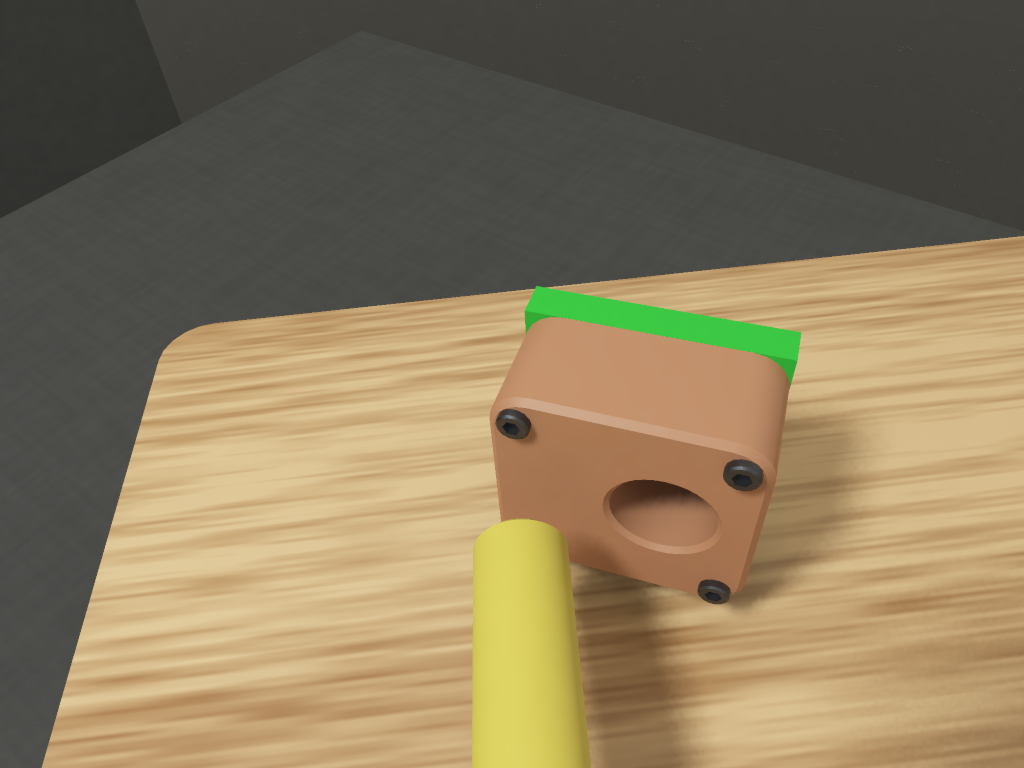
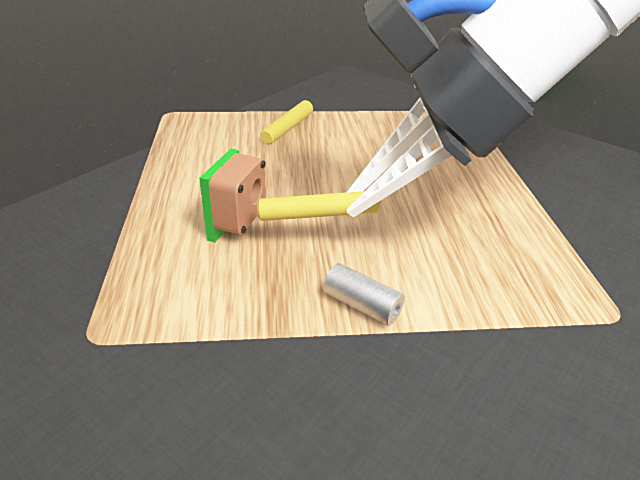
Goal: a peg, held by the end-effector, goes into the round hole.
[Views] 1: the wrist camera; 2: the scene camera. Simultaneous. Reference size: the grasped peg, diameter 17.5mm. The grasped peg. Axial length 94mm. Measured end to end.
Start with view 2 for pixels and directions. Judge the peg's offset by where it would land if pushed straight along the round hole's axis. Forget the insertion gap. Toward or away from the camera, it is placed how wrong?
Too much toward the camera
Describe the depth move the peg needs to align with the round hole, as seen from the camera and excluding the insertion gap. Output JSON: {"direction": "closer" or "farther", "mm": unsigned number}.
{"direction": "farther", "mm": 19.1}
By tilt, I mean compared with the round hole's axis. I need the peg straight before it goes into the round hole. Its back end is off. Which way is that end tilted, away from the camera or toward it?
Away from the camera.
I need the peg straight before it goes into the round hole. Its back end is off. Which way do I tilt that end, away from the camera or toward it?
Toward the camera.
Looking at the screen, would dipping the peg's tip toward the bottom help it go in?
No
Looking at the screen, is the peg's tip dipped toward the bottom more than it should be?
Yes
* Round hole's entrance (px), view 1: (661, 518)
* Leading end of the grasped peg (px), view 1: (520, 543)
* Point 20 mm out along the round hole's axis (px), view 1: (637, 611)
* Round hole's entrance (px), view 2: (256, 191)
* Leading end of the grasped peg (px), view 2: (258, 210)
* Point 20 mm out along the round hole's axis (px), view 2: (279, 196)
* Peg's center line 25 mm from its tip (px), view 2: (290, 207)
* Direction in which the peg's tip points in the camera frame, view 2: [-1.00, 0.07, 0.02]
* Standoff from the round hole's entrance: 12.8 mm
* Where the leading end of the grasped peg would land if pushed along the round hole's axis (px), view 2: (243, 206)
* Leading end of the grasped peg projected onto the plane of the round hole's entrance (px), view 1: (540, 489)
